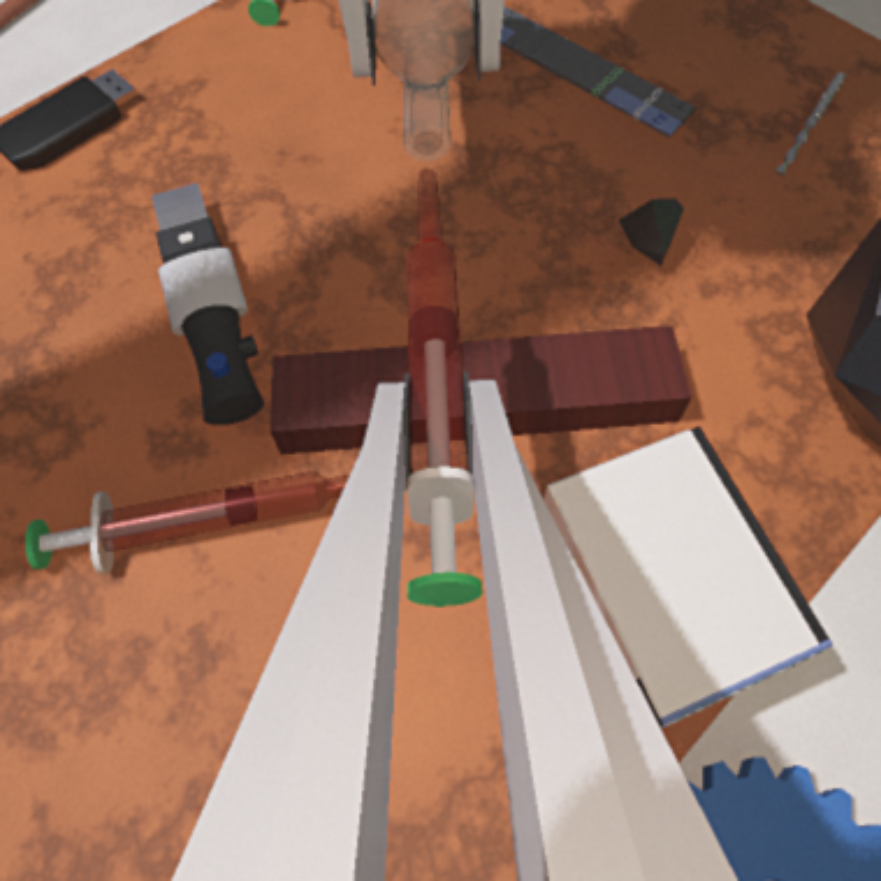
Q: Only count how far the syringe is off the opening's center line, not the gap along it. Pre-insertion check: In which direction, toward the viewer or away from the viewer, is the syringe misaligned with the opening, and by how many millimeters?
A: Away from the viewer, 2.4 mm
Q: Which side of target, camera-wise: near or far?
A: Far.
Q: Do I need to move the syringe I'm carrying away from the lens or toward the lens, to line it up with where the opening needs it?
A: I need to move it toward the lens.
